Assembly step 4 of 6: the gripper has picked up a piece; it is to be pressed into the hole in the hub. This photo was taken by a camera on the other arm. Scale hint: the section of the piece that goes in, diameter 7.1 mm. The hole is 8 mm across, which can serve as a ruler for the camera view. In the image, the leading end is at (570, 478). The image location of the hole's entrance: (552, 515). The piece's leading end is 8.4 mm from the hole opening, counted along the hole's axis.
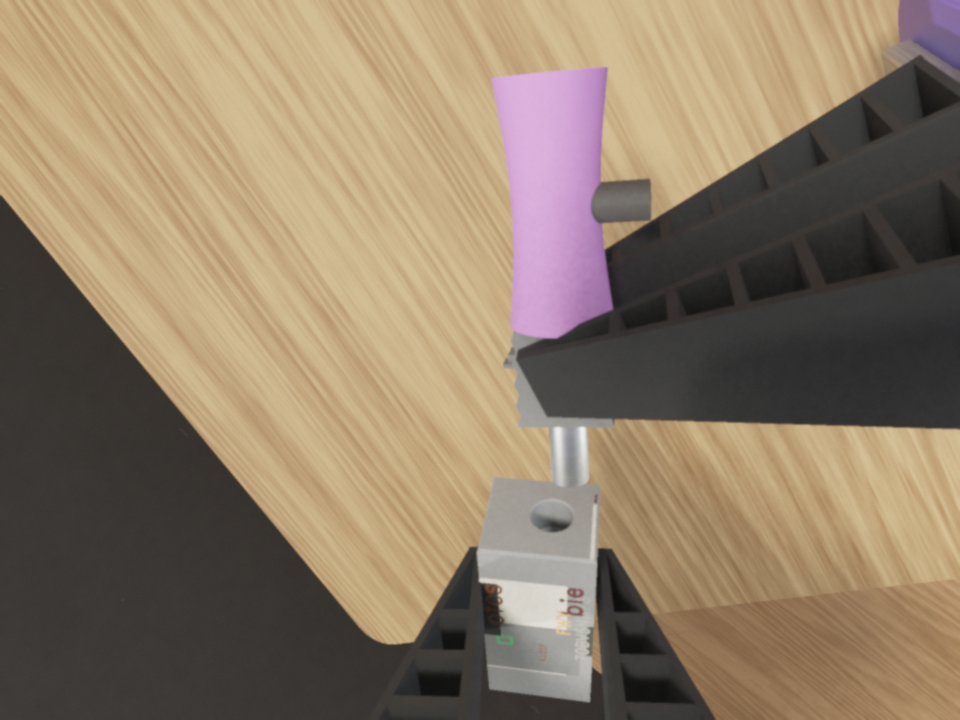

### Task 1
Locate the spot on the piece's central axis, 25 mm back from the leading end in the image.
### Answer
(563, 353)
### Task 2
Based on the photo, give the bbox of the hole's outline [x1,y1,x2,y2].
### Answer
[531, 500, 572, 531]
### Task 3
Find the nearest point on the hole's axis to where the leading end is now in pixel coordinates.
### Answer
(551, 483)
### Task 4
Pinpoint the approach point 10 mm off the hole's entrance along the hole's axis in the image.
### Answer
(551, 477)
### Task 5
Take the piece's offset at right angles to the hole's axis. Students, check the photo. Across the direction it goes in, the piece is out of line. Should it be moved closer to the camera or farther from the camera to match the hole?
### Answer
Closer
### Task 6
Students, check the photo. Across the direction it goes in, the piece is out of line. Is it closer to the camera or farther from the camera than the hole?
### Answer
Farther
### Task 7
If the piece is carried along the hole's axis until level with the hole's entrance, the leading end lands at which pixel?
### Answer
(569, 510)
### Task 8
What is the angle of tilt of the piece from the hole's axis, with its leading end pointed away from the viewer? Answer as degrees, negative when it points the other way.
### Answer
-14
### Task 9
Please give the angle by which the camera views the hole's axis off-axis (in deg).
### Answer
43°
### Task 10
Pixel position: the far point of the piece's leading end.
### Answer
(570, 469)
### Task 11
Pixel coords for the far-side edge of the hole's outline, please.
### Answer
(552, 500)
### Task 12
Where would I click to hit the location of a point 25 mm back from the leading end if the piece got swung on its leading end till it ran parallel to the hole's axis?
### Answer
(572, 370)
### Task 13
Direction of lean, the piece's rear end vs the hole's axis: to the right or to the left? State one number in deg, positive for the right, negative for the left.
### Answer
-3
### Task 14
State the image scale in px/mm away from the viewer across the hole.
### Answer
3.9
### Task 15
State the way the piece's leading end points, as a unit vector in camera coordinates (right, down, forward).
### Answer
[0.09, 0.93, 0.35]
